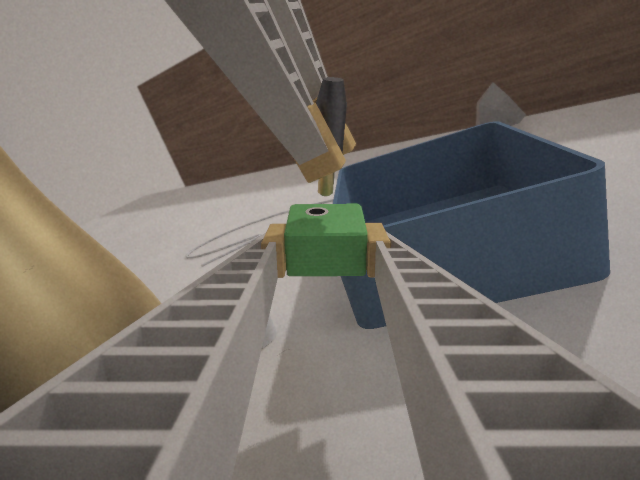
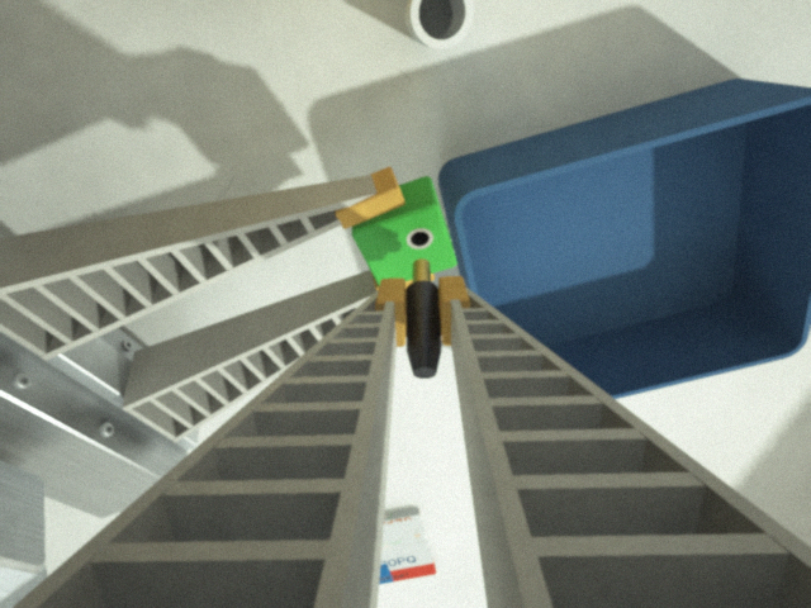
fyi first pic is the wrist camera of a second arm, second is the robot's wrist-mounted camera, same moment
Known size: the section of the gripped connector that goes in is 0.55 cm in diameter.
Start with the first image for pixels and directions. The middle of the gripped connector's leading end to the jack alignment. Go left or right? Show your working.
Tip at [325, 193], jack at [316, 211]
Gap along the axis ≈ 7.3 mm
Pushed straight in, it lands at [325, 213]
Its miss has a component of 8.5 px right
Scale that way ≈ 2.73 px/mm
Offset = 8.5 / 2.73 = 3.1 mm
Final answer: left
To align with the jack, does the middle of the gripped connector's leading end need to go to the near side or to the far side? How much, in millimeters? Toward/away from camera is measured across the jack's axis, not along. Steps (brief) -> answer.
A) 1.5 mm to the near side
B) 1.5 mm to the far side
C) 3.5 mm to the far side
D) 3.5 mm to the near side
The first image: tip at [325, 193], jack at [316, 211]
The second image: tip at [421, 262], jack at [419, 238]
Let g be the gap along the axis, d the offset away from the first image's camera, and s the offset to the right in the first image
s ≈ 3.1 mm
In the first image it looks 6.2 mm out along the axis: 0.93 g + 0.37 d = 6.2
In the second image it looks -1.0 mm across the axis (right is positive): 0.99 d + 0.15 s = -1.0
Solving: g = 7.3 mm, d = -1.5 mm
Final answer: B
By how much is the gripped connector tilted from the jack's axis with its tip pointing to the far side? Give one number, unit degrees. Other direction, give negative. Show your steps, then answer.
If it were straight, the gripped connector would be seen about 71° from end-on
It's seen about 63° from end-on
Its back end leans 71 - 63 = 8° to the near side, so its tip points to the far side
Final answer: 8
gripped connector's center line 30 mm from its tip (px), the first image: [331, 107]
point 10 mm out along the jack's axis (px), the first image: [316, 185]
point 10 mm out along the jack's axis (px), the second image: [424, 260]
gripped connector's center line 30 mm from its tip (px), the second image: [423, 346]
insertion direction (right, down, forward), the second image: [-0.10, -0.73, 0.67]
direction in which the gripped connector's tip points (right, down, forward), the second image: [0.00, -0.80, 0.59]
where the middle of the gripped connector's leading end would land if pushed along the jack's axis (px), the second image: [418, 247]
